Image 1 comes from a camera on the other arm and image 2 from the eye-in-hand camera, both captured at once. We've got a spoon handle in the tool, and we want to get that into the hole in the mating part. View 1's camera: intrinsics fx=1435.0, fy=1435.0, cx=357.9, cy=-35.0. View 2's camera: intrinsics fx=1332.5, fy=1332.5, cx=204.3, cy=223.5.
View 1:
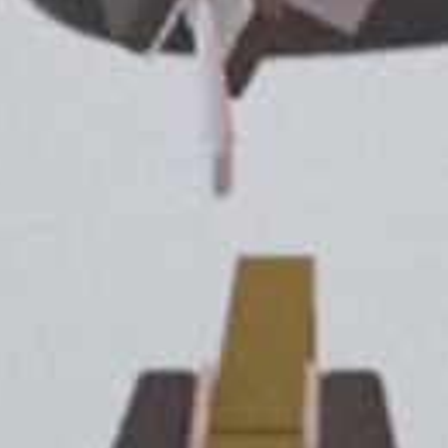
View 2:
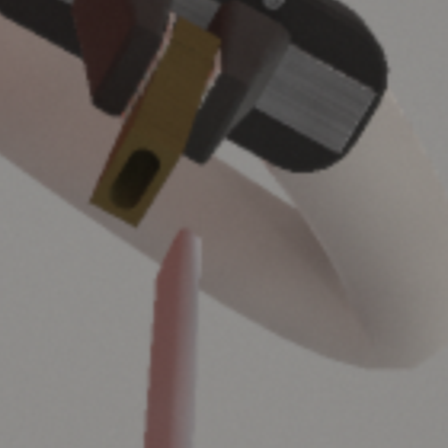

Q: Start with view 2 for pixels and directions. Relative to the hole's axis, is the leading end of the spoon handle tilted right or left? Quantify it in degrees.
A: left, 8°
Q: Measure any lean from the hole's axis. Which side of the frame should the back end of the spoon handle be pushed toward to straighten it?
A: Left
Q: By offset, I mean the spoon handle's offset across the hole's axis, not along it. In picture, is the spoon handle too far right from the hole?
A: Yes
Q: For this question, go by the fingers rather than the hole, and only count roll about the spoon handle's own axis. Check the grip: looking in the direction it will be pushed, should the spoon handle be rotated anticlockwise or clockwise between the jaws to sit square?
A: It should be rotated anticlockwise between the jaws.
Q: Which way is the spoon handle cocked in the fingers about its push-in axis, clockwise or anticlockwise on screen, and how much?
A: clockwise, 26°
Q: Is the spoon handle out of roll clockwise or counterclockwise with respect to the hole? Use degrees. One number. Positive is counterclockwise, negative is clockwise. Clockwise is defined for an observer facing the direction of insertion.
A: 3
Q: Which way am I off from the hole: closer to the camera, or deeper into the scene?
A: Closer to the camera.
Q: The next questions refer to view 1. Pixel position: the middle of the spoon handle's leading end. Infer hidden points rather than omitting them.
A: (221, 174)
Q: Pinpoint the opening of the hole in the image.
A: (277, 318)
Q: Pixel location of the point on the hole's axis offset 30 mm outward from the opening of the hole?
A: (289, 210)
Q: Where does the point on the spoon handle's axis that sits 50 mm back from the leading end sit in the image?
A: (206, 47)
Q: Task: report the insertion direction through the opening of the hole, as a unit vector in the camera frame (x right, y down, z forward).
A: [0.00, 0.27, -0.96]
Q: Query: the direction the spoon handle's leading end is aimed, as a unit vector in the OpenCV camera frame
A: [0.14, 0.29, -0.95]
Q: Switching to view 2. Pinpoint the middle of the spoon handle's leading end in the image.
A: (178, 245)
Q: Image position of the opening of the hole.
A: (134, 179)
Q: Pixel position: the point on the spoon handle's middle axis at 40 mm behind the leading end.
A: (169, 431)
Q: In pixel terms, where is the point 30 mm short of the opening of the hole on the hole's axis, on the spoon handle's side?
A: (94, 280)
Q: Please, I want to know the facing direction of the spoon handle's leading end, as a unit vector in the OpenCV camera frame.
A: [0.01, -0.57, 0.82]
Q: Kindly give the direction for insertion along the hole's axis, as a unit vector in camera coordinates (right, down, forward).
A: [0.15, -0.52, 0.84]
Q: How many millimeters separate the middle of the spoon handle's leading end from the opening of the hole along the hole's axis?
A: 24 mm
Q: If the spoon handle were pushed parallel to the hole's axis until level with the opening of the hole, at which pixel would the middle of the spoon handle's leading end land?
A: (202, 167)
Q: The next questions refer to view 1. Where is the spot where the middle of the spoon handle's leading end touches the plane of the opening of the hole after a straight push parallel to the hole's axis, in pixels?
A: (203, 255)
